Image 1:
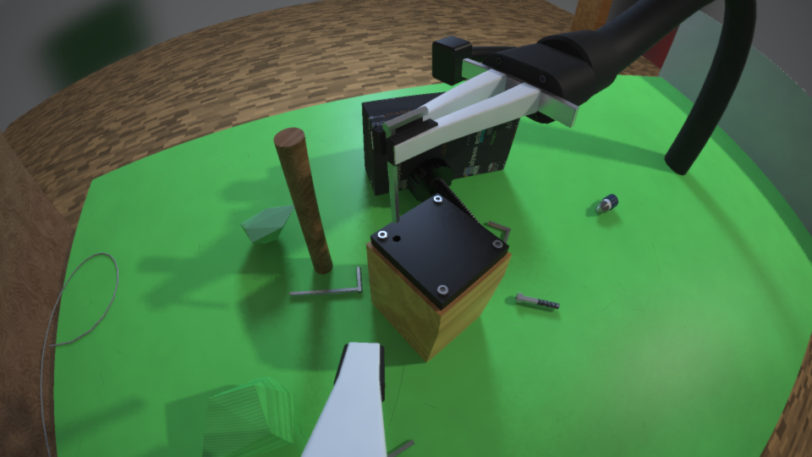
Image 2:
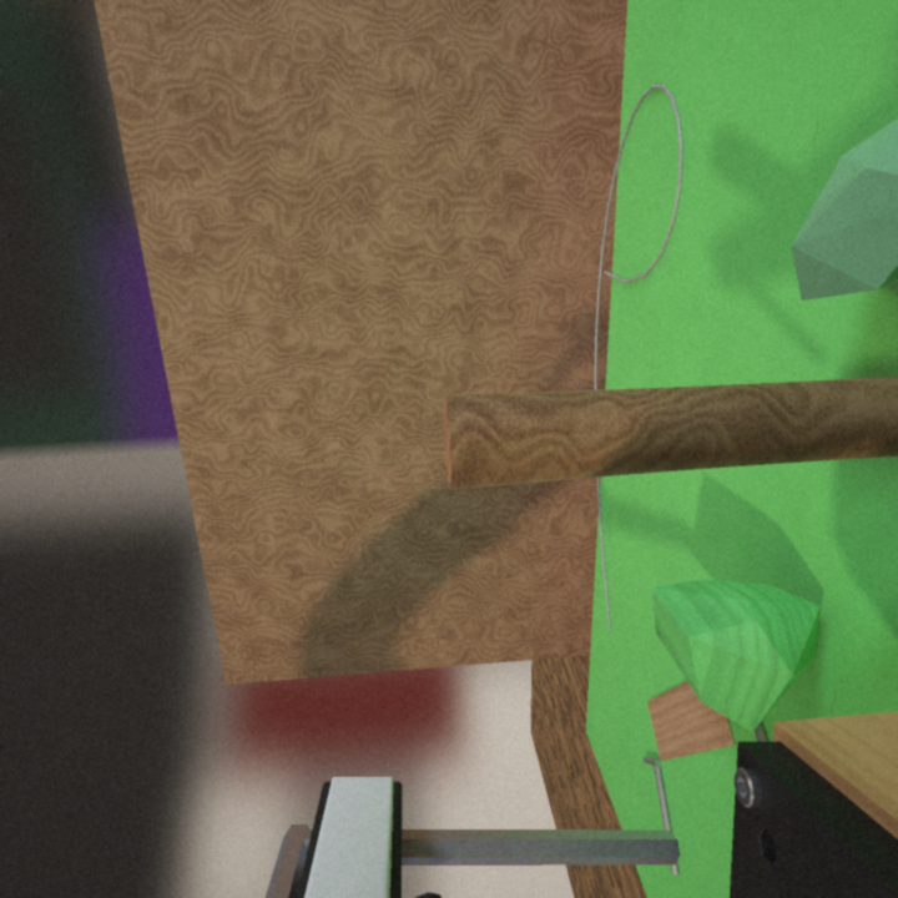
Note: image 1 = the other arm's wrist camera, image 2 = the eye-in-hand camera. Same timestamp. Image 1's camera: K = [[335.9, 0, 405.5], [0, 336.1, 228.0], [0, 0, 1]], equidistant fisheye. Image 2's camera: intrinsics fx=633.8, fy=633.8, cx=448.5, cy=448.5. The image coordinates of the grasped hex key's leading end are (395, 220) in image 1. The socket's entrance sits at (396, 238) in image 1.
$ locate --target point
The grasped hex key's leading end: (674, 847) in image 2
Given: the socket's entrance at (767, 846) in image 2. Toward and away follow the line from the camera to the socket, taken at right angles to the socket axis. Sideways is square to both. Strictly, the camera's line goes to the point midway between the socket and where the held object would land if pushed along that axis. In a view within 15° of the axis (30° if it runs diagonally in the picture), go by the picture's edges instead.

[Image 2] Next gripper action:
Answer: It's lined up and straight, so guide it straight in.
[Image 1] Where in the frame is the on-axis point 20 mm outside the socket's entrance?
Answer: (395, 215)
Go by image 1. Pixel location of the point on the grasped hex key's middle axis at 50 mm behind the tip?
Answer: (391, 148)
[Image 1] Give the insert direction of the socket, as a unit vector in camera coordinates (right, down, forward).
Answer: [0.02, 0.66, 0.75]
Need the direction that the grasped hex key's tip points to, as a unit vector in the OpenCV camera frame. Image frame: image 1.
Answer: [0.02, 0.66, 0.75]
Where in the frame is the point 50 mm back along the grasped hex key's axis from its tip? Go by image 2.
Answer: (373, 847)
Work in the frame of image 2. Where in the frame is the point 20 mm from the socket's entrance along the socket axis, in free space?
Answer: (651, 847)
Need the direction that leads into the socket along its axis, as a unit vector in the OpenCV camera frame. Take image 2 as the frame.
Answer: [1.00, 0.04, 0.07]
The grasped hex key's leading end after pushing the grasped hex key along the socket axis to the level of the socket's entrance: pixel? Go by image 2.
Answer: (767, 846)
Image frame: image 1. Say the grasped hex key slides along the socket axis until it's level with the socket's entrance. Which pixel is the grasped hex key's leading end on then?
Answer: (396, 238)
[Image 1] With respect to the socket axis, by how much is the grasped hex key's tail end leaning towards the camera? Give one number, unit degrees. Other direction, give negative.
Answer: 0
